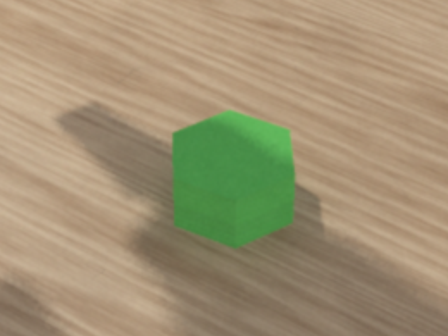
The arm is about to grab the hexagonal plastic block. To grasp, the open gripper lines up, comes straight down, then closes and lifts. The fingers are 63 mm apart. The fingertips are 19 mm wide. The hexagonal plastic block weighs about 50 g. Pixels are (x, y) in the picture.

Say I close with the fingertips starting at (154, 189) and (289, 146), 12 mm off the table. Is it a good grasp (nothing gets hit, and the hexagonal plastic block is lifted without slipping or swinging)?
Yes.
